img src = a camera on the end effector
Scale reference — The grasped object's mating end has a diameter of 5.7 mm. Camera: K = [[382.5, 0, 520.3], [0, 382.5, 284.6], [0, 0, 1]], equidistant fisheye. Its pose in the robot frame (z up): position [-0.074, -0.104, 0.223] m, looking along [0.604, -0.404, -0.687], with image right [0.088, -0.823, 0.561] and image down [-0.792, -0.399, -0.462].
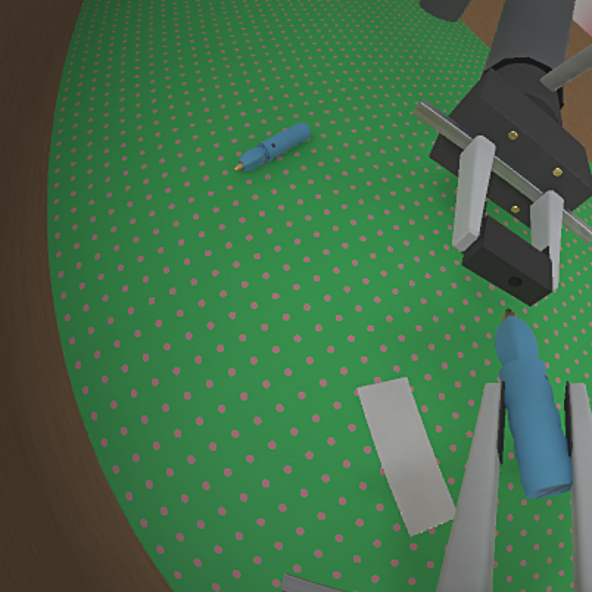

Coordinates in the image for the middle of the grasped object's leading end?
(507, 310)
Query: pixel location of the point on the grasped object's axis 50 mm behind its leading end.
(536, 429)
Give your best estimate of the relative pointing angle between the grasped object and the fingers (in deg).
15 degrees
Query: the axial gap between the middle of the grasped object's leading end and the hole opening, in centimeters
1.37 cm
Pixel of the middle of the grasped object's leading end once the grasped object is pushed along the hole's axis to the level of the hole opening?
(509, 284)
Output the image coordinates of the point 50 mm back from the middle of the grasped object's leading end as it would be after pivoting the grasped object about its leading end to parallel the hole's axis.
(501, 432)
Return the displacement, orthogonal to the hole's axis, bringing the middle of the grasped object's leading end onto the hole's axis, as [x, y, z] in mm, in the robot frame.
[0.3, -1.0, 2.7]
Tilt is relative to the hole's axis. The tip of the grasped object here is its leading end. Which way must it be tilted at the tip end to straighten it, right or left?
right
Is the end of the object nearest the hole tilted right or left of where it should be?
left
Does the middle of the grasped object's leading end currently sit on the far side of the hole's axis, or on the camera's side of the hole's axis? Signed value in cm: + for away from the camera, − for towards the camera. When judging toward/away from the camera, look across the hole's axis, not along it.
0.18
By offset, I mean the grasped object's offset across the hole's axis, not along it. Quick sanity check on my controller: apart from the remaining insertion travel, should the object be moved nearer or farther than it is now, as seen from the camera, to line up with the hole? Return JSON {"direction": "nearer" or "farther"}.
{"direction": "nearer"}
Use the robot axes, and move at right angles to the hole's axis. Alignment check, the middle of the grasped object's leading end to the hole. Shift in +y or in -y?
-y
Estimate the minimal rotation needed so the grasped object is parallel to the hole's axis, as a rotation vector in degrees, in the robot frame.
[-1, -8, -10]
